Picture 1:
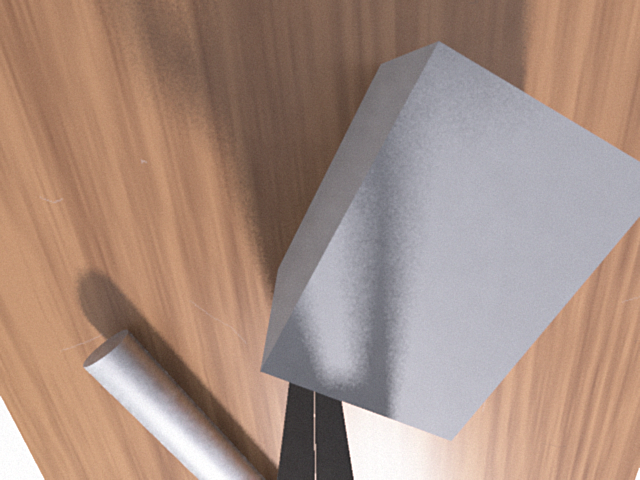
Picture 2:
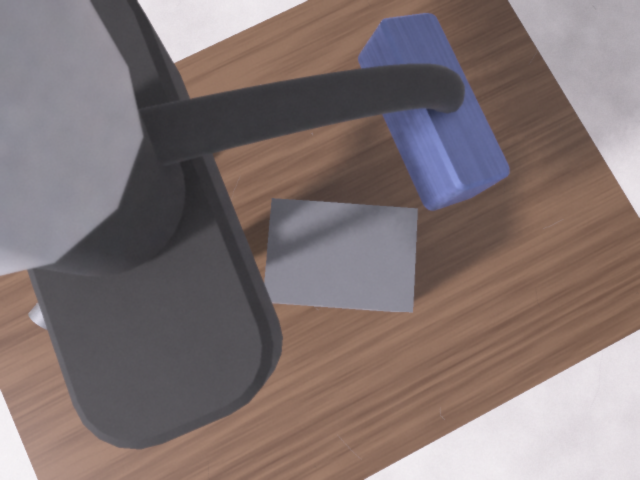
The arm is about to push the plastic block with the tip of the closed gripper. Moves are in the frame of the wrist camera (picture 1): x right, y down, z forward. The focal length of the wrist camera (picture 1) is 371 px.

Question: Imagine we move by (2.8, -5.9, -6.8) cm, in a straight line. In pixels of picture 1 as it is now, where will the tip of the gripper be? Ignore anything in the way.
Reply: (443, 222)

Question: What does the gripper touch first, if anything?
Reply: The plastic block

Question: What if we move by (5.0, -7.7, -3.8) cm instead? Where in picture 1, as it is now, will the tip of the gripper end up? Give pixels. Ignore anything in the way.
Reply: (486, 162)

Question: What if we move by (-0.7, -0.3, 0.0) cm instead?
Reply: (295, 372)

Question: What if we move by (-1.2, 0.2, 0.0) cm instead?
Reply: (283, 387)

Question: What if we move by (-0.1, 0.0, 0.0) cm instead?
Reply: (312, 381)
